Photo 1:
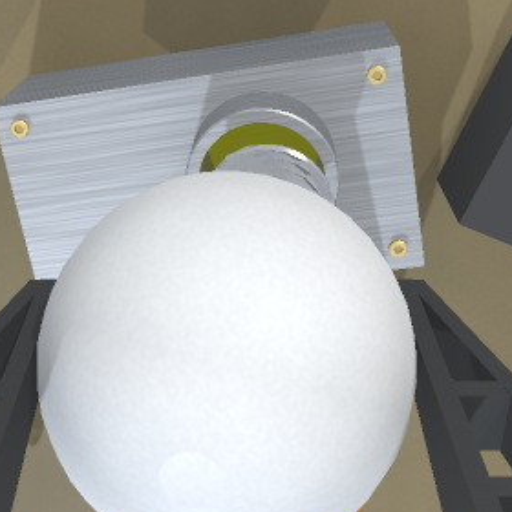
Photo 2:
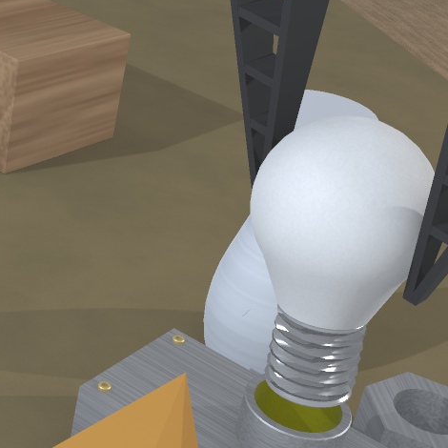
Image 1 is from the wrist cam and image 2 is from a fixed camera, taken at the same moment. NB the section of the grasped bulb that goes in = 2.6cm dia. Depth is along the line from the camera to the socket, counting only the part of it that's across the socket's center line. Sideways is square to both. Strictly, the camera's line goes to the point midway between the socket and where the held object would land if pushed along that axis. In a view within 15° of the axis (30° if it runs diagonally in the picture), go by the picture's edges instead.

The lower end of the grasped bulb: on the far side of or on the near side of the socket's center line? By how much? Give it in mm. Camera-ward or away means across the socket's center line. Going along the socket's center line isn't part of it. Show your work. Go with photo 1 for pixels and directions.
Photo 1: leading end at (270, 203), socket at (261, 183)
Photo 2: leading end at (307, 385), socket at (298, 403)
Let g be the gap along the axis, d the offset away from photo 1's camera, and s the offset to the right in photo 1
s ≈ 1.8 mm
In photo 1 it looks 3.8 mm out along the axis: 0.36 g + 0.93 d - 0.01 s = 3.8
In photo 2 it looks 6.0 mm out along the axis: 0.82 g - 0.49 d - 0.29 s = 6.0
Solving: g = 8.5 mm, d = 0.8 mm
Final answer: Far side, 0.8 mm
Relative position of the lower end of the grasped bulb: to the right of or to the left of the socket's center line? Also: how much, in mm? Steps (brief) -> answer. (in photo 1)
Leading end at (270, 203), socket at (261, 183)
Gap along the axis ≈ 8.4 mm
Pushed straight in, it lands at (270, 187)
Its miss has a component of 8.5 px right
Scale that way ≈ 4.84 px/mm
Offset = 8.5 / 4.84 = 1.8 mm
Final answer: Right, 1.8 mm
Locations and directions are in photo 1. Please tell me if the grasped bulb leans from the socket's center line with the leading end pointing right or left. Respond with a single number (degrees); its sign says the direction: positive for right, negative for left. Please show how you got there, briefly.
Leading end at (270, 203)
50 mm back along its center line: (233, 332)
If it were straight, that would be at (267, 337)
The difference has a component of 33.7 px left
At about 7.04 px/mm, that's 33.7 / 7.04 = 4.8 mm
Its tail end leans asin(4.8 / 50) = 6° that way, so its leading end points right
Final answer: 6
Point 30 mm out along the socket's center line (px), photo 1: (258, 245)
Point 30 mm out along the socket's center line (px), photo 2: (323, 320)
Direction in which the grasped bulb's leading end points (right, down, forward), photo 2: [-0.08, 0.91, 0.40]
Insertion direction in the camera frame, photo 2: [-0.13, 0.87, 0.47]
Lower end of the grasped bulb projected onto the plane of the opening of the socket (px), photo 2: (300, 407)
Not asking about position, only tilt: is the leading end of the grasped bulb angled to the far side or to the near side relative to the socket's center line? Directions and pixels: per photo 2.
Near side
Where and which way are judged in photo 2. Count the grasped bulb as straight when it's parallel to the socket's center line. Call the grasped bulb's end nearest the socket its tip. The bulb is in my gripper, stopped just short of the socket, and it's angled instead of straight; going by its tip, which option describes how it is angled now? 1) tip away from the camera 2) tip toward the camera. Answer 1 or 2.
2
